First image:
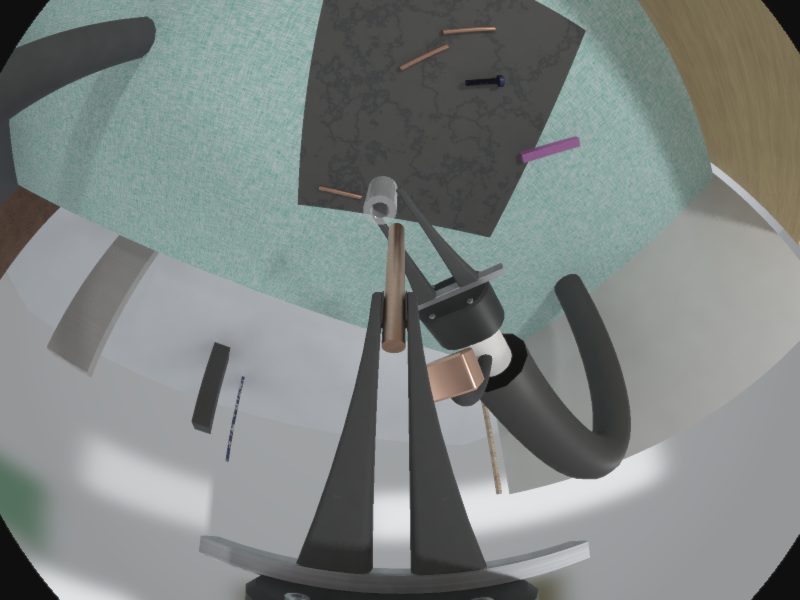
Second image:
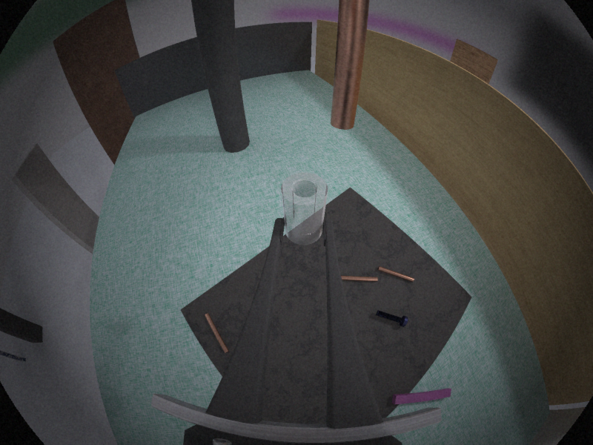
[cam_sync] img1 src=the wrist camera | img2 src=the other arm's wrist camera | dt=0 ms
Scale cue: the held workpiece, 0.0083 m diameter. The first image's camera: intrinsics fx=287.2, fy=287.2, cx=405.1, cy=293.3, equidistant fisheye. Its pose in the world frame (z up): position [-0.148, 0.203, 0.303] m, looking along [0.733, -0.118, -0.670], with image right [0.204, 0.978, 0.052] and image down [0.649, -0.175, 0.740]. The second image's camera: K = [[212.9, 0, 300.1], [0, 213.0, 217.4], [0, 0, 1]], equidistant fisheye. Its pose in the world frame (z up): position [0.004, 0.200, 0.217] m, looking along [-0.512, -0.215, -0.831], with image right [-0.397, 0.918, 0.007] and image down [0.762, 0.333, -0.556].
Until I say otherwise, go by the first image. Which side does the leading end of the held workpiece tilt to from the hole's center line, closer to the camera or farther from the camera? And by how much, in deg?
0°
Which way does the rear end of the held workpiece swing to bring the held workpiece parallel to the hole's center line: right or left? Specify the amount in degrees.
0°
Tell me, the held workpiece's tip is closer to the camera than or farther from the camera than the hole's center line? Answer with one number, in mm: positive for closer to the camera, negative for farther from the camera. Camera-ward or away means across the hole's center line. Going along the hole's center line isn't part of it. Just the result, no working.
7.4
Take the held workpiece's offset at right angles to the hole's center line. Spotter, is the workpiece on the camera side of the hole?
Yes
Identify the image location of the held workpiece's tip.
(396, 229)
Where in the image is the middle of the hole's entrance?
(379, 210)
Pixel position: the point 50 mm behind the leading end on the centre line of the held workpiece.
(394, 297)
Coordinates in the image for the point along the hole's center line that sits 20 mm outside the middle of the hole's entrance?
(377, 226)
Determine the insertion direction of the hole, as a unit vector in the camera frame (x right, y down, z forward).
[-0.01, -0.71, 0.71]
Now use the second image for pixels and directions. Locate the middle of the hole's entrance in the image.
(304, 187)
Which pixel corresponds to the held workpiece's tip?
(342, 124)
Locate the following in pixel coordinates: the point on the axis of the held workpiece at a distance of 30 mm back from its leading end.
(351, 39)
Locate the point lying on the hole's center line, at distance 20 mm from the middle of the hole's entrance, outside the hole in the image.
(305, 151)
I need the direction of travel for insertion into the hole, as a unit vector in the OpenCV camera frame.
[0.00, 0.61, 0.79]
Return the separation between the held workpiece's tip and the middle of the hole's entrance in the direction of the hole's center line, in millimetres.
33.1 mm
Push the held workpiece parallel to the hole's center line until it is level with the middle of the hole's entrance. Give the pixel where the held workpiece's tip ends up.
(332, 189)
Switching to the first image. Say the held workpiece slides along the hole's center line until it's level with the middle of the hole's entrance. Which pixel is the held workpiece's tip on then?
(397, 201)
